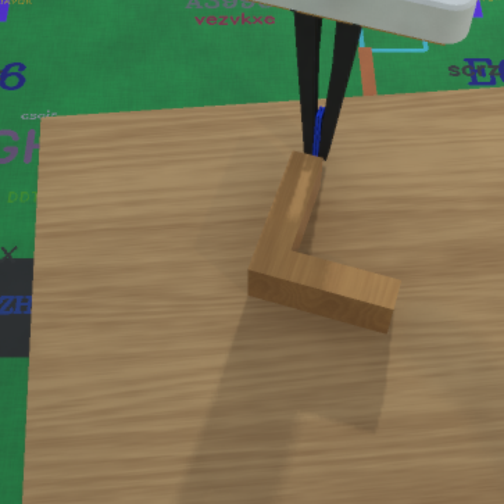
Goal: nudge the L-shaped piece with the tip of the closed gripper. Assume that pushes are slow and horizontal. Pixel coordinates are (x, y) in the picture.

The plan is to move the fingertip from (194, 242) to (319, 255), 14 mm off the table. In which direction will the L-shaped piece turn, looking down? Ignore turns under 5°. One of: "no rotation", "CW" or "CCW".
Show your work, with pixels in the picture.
In the picture, it goes mostly right.
The center of mass is at (307, 253).
The push's line passes through the center of mass.
Pushing right, through the center of mass, slides it with almost no turn.
Answer: no rotation
